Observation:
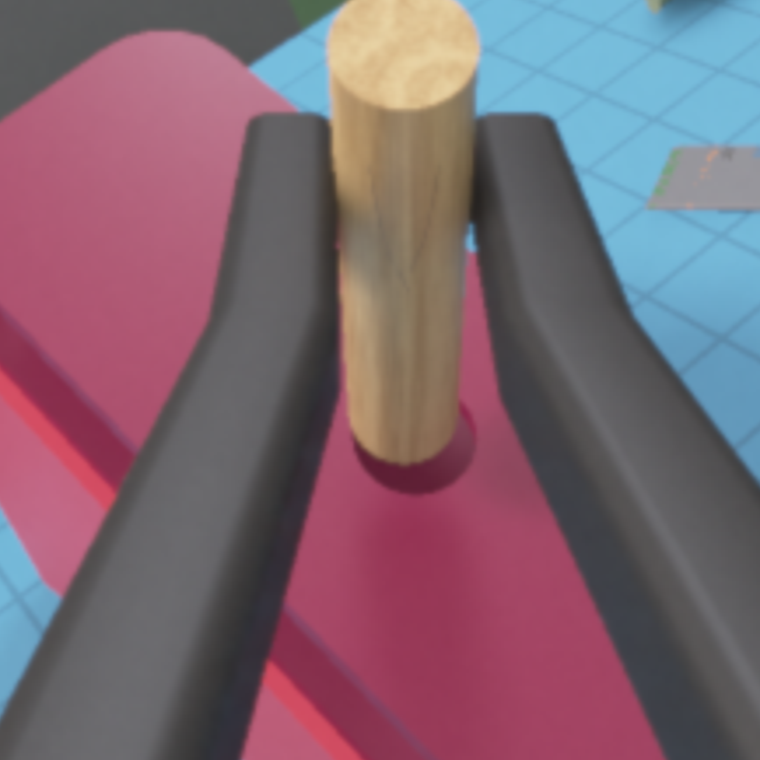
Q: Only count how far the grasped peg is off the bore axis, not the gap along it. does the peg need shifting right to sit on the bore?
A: yes
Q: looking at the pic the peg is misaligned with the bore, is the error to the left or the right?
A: to the left
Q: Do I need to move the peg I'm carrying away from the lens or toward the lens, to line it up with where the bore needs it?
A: I need to move it away from the lens.
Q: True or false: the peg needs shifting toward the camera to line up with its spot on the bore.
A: False
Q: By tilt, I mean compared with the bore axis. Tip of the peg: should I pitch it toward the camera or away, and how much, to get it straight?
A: Toward, 5°
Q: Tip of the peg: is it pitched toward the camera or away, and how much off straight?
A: Away, 5°
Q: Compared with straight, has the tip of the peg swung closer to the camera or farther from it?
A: farther
